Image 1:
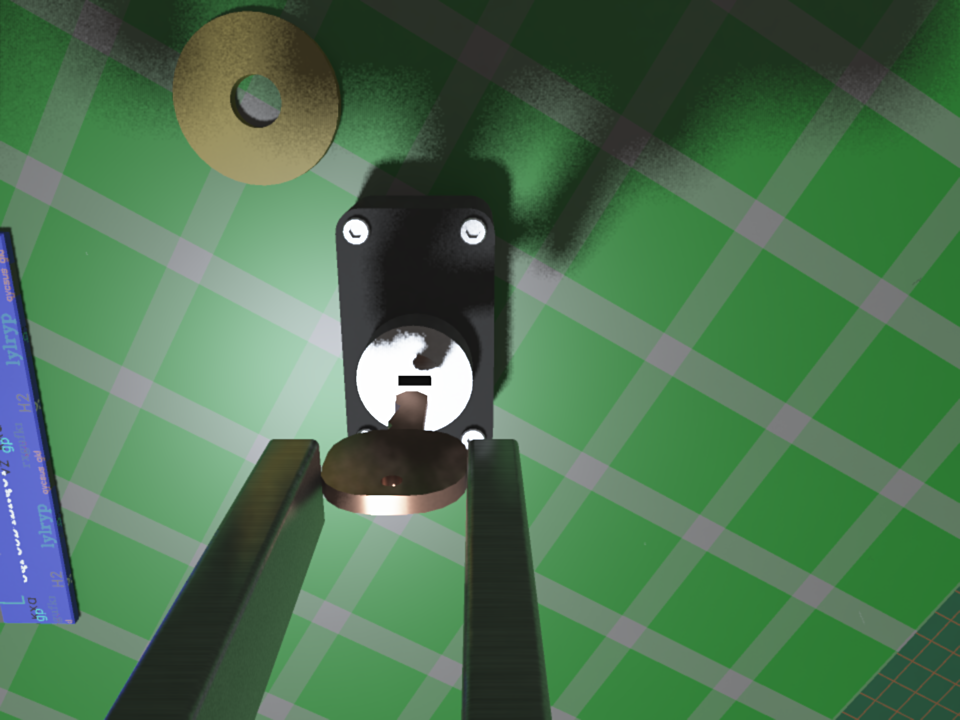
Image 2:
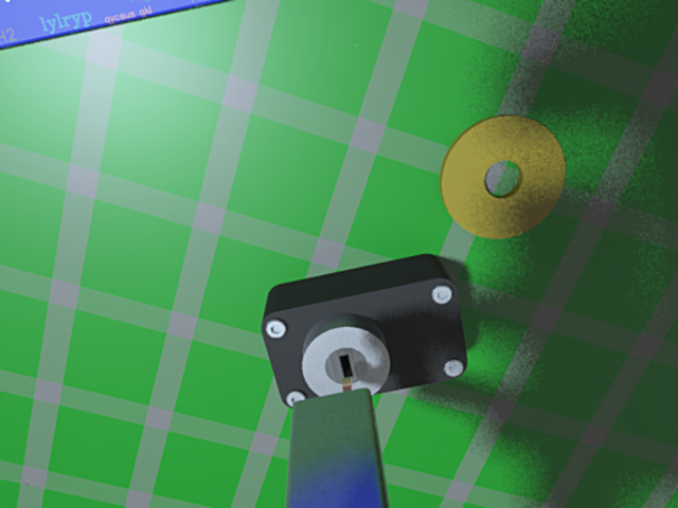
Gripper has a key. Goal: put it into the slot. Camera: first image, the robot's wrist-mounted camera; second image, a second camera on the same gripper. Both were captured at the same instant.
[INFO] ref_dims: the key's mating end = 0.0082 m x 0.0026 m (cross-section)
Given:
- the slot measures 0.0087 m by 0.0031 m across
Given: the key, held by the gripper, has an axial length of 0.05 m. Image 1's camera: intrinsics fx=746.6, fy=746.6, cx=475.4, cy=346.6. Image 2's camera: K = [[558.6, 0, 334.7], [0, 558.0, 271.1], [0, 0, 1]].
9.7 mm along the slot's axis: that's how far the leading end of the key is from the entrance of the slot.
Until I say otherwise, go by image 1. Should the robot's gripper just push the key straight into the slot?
Yes. It's lined up and straight, so push it straight in.
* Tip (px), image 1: (411, 395)
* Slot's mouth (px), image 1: (414, 380)
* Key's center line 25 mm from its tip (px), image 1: (402, 441)
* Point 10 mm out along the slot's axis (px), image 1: (411, 395)
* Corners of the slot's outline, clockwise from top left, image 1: (397, 374), (431, 374), (431, 386), (397, 386)
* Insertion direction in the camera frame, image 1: [0.00, -0.32, 0.95]
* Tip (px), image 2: (347, 382)
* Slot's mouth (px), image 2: (346, 366)
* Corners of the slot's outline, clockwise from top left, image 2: (338, 356), (348, 354), (353, 376), (344, 378)
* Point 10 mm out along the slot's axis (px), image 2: (347, 382)
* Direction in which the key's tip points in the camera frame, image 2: [-0.03, -0.36, 0.93]
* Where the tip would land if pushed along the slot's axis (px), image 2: (346, 366)
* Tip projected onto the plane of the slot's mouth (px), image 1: (415, 380)
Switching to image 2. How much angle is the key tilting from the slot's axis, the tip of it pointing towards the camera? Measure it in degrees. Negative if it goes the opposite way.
0
